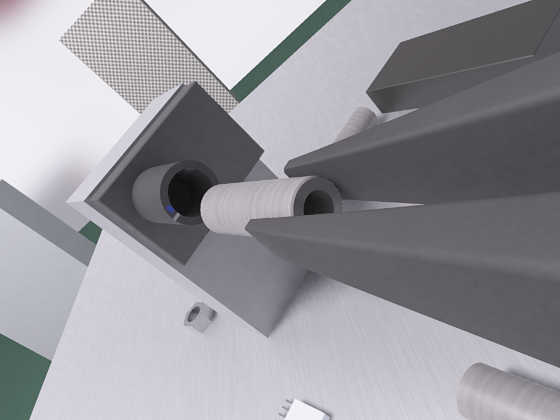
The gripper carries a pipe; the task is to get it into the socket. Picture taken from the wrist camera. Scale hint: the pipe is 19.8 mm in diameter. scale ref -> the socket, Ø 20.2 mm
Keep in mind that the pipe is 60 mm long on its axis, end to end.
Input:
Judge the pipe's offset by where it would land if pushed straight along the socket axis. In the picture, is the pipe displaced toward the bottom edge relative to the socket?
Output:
Yes

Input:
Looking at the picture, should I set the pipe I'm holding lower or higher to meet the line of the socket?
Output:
higher

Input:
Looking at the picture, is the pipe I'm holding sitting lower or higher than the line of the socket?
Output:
lower

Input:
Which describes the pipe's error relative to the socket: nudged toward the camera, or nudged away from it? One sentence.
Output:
It's nudged away from the camera.
